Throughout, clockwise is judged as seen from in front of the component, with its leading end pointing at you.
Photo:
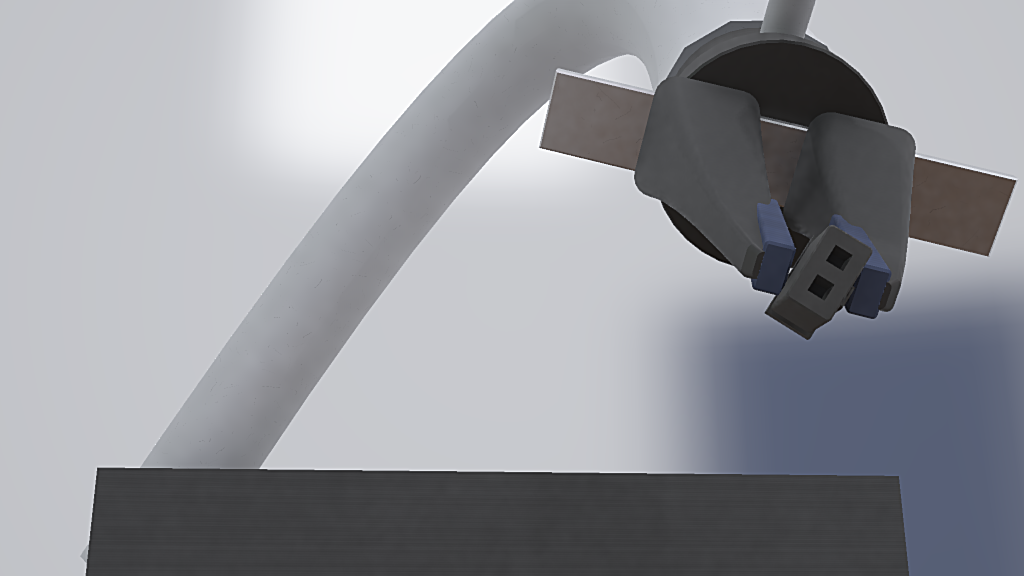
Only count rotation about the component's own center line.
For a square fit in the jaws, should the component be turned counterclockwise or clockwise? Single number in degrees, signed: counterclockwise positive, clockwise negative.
+19
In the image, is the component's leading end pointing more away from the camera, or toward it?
Toward
